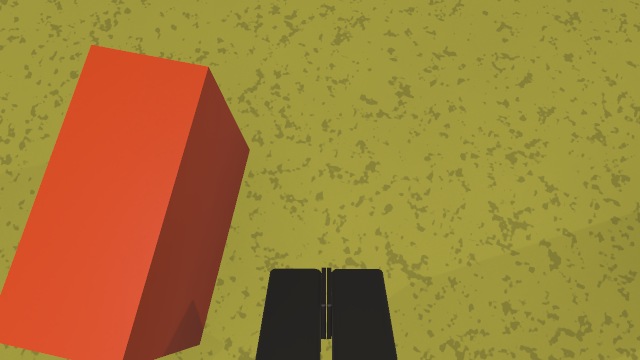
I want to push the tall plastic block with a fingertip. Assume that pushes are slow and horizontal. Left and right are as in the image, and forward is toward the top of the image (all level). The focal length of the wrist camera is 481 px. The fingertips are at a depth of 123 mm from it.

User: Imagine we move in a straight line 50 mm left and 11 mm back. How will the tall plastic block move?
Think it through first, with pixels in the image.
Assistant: The push goes from [326, 283] to [127, 329].
In the image, it goes mostly left.
The center of mass is at [154, 218]. Projected to the push's height, it's at [147, 214].
The push's line passes below the center of mass.
Pushing left, below the center of mass, turns it clockwise.
Answer: It slides, and turns clockwise by about 30° (seen from above).
